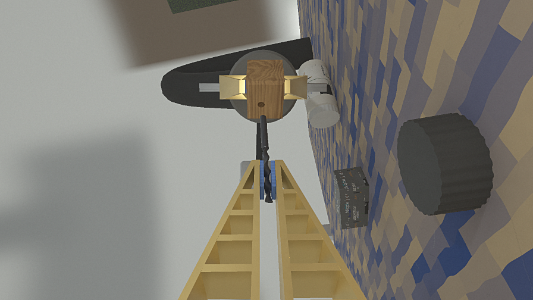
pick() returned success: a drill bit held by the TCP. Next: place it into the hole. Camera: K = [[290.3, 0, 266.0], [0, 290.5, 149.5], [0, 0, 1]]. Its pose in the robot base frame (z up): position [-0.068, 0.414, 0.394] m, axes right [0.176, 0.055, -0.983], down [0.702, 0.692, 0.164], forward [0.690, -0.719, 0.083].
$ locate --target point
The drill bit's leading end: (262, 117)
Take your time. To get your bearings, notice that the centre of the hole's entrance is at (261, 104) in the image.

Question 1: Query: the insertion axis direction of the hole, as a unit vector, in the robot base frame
[0.00, -1.00, -0.04]
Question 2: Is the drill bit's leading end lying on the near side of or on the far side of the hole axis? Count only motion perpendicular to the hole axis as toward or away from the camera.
near side
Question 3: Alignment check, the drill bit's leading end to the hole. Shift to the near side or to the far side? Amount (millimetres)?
5.7 mm to the far side
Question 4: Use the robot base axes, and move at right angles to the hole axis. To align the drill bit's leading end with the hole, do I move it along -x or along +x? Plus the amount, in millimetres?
5.4 mm +x
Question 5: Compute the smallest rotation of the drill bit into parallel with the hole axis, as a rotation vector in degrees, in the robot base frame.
[2, 0, 0]
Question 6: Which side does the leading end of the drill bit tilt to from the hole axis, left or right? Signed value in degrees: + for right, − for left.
-2
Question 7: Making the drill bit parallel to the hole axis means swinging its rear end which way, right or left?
left
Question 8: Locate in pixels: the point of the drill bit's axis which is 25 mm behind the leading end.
(265, 145)
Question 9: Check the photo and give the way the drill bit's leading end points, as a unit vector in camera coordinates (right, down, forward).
[-0.05, -0.69, 0.72]
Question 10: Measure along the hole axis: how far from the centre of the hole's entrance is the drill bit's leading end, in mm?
20.7 mm
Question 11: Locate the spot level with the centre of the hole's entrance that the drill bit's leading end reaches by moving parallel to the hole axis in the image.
(262, 97)
